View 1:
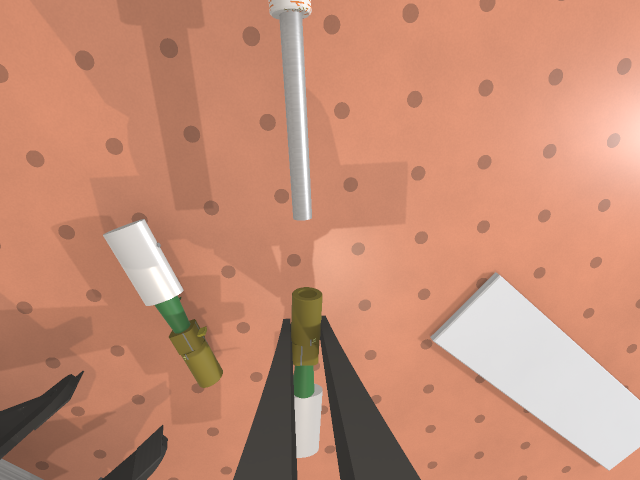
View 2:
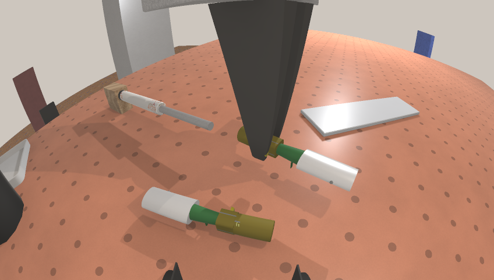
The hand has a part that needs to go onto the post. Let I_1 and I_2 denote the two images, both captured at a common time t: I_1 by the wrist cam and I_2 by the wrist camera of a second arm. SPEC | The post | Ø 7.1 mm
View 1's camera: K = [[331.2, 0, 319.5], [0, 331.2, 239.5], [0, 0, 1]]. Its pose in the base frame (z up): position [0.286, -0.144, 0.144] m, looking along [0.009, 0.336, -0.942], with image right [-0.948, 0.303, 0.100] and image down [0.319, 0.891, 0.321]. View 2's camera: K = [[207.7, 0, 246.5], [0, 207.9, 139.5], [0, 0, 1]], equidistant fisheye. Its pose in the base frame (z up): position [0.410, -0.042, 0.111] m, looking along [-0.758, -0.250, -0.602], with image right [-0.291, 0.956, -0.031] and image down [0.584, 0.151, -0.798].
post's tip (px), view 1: (302, 217)
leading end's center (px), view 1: (307, 293)
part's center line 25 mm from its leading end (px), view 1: (305, 347)
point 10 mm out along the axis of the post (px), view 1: (304, 243)
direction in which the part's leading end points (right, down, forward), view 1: [0.05, -0.95, -0.30]
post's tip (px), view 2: (210, 126)
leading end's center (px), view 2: (242, 133)
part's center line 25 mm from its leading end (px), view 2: (272, 146)
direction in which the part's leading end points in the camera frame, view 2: [-0.79, -0.34, 0.51]
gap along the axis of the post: 29.8 mm
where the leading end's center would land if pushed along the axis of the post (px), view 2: (210, 122)
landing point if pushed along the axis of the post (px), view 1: (303, 220)
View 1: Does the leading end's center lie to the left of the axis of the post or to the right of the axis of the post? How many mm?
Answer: 0.1 mm right
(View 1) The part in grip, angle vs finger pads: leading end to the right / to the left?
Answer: right
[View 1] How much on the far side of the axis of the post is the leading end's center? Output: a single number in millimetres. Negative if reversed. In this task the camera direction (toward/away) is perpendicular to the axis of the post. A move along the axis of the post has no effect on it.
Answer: -3.5
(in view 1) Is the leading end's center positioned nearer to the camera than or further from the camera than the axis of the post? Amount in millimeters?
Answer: 3.5 mm nearer
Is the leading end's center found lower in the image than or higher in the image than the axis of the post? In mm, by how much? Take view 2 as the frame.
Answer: 2.6 mm higher
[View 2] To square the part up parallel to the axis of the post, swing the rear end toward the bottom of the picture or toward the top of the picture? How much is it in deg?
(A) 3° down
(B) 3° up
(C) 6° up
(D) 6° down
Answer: B
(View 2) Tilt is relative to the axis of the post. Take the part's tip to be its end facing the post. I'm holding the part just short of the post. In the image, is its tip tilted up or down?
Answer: Up
